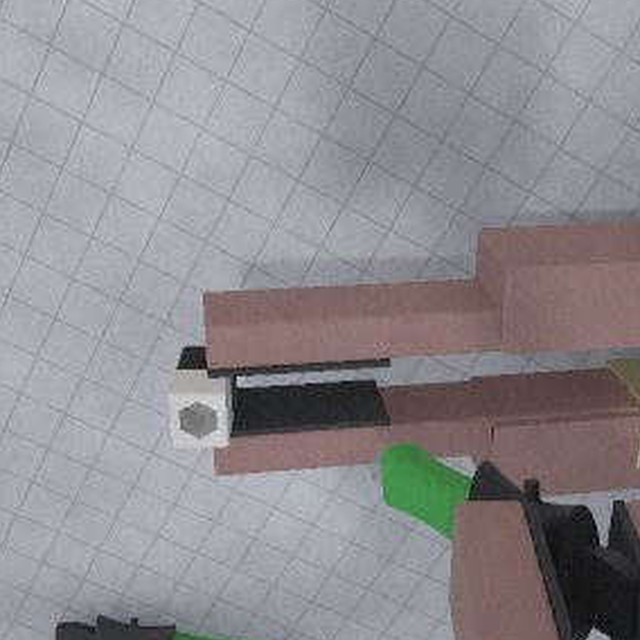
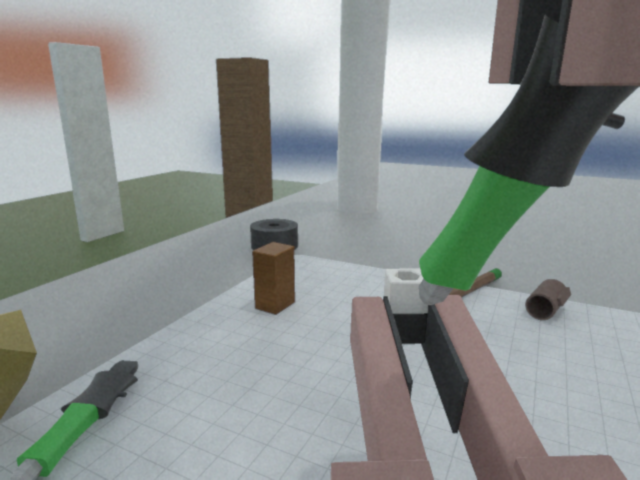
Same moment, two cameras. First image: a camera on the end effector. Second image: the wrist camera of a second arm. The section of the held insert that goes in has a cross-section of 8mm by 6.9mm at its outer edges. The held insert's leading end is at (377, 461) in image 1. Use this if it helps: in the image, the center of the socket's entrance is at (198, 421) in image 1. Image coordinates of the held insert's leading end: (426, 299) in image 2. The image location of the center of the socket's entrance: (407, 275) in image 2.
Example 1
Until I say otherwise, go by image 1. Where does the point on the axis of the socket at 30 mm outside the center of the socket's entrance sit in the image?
(178, 501)
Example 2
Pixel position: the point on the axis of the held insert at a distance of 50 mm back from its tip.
(514, 538)
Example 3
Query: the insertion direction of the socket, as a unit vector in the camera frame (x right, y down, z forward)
[-0.04, -0.48, 0.88]
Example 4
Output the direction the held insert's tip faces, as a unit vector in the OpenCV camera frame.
[-0.46, -0.20, 0.86]
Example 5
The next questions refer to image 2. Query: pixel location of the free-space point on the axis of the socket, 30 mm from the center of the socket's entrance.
(413, 188)
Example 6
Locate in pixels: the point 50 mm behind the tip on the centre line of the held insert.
(543, 132)
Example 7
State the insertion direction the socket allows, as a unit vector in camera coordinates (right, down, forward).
[0.00, 0.94, 0.33]
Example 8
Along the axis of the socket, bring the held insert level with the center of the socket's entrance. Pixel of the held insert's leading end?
(423, 333)
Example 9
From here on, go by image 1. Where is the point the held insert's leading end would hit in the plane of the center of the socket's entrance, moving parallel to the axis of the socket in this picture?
(376, 437)
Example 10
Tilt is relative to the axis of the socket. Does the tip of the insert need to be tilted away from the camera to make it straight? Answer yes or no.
no
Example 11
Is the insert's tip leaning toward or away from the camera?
It's leaning away from the camera.
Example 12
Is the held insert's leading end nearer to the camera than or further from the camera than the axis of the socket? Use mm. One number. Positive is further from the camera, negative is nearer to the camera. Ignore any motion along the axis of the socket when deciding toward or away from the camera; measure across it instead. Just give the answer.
0.1
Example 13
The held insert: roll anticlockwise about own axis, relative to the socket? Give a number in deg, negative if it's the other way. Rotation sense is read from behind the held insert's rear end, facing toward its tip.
0
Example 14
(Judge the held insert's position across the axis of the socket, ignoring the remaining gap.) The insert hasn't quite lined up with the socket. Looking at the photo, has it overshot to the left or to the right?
It has overshot to the right.
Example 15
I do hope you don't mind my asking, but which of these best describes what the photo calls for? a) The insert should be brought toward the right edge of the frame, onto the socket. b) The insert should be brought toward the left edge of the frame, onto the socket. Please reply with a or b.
b
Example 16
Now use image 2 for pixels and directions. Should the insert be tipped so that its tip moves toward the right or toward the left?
Its tip should move toward the right.
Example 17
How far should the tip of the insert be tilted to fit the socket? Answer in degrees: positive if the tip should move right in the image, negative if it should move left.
+20°
